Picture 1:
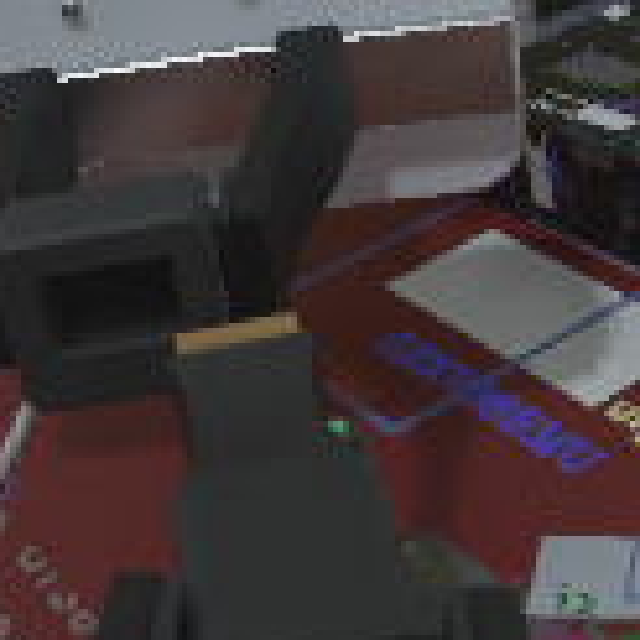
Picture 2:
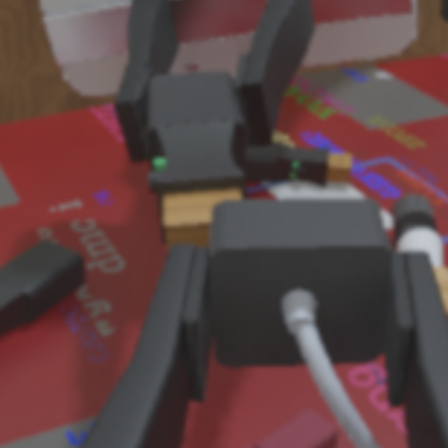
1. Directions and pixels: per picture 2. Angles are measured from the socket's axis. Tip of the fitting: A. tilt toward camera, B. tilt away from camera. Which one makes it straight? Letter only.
B
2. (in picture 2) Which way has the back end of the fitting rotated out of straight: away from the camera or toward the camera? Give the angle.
Away from the camera, 1.8°
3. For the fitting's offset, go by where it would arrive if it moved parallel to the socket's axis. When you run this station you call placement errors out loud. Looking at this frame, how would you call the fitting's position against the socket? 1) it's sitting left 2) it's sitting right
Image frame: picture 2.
1
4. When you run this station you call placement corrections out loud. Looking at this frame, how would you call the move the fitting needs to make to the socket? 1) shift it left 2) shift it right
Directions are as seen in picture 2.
2
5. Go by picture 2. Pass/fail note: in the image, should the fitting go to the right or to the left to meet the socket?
To the right
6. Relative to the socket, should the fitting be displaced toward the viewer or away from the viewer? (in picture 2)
Toward the viewer
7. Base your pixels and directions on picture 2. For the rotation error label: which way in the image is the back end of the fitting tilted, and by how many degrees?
Left, 5.2°
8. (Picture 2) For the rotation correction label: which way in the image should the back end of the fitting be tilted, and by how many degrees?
Right, 5.2°
